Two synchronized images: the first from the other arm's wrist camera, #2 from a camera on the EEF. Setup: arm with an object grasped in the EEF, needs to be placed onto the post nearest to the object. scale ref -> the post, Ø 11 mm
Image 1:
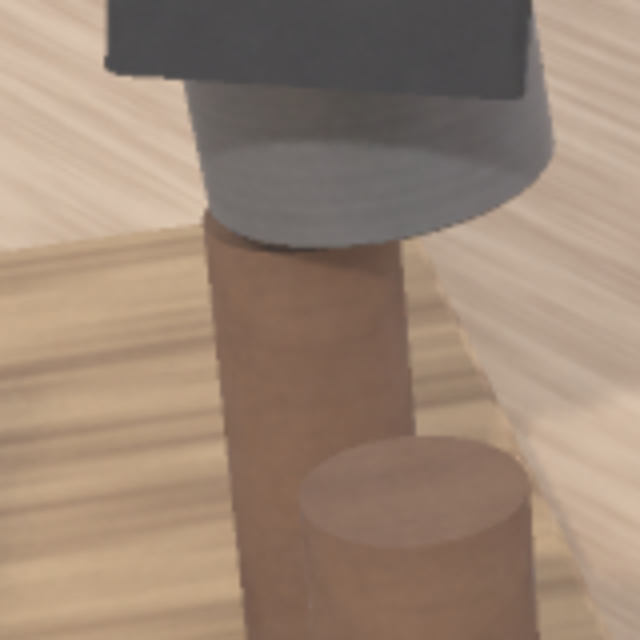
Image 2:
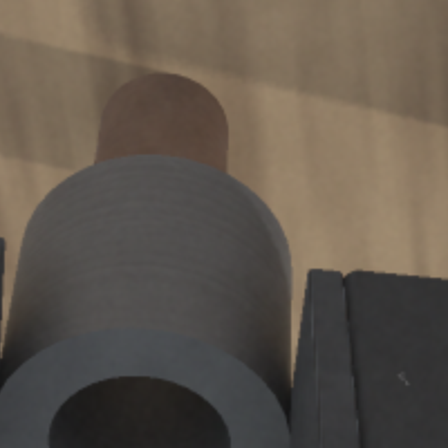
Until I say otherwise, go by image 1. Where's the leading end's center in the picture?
[381, 174]
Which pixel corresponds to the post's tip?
[300, 212]
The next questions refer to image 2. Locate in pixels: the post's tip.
[147, 304]
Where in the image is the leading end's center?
[156, 266]
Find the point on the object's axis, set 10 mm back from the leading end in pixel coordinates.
[148, 354]
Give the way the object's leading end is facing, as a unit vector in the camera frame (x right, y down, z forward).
[0.01, -0.68, 0.73]
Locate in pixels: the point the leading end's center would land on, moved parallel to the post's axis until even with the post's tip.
[158, 250]
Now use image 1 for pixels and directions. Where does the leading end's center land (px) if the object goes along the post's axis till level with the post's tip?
[384, 210]
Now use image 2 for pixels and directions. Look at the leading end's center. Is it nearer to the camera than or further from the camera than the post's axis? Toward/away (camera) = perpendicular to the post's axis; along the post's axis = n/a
Nearer
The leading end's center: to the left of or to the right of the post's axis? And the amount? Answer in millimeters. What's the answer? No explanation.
0.4 mm right
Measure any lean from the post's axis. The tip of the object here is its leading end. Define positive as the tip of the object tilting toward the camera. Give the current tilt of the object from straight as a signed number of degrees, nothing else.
5
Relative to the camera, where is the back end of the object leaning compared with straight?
Away from the camera
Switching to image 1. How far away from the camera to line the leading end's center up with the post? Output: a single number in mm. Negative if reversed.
0.8
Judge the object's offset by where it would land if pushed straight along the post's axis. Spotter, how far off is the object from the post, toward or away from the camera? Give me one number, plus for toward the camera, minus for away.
+0.8 mm
